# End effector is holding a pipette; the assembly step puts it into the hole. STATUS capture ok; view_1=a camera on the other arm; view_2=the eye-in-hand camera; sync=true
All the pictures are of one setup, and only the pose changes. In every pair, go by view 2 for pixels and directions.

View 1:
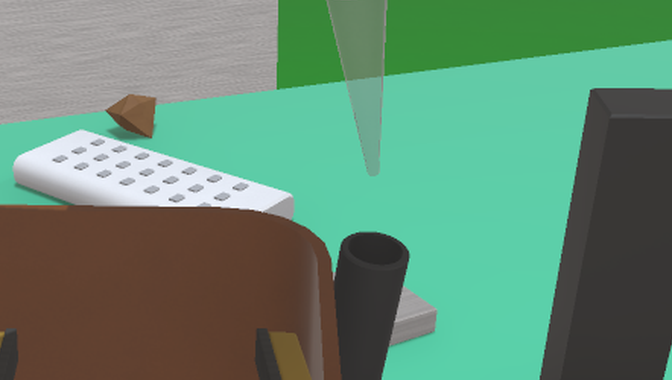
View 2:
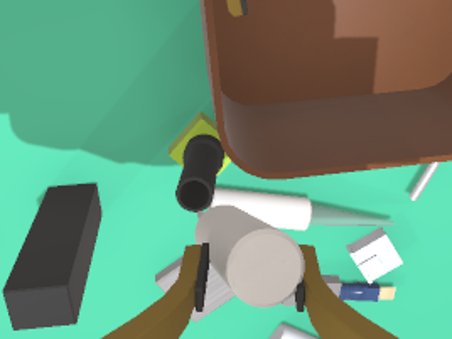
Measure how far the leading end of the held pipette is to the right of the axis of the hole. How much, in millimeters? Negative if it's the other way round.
3
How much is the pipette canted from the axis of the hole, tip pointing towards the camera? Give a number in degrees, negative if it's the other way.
-17
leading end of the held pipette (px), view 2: (199, 214)
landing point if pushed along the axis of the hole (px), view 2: (203, 196)

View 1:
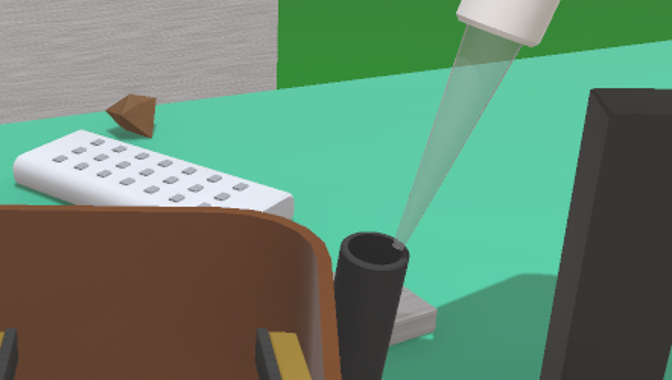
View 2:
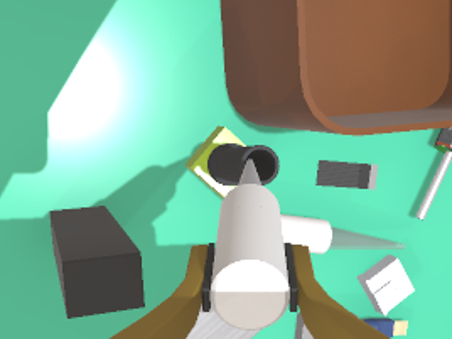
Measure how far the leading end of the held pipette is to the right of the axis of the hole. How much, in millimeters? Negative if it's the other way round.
-4
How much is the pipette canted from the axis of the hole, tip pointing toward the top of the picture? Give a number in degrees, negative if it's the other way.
17
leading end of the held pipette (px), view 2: (249, 162)
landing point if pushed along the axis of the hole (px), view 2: (248, 162)
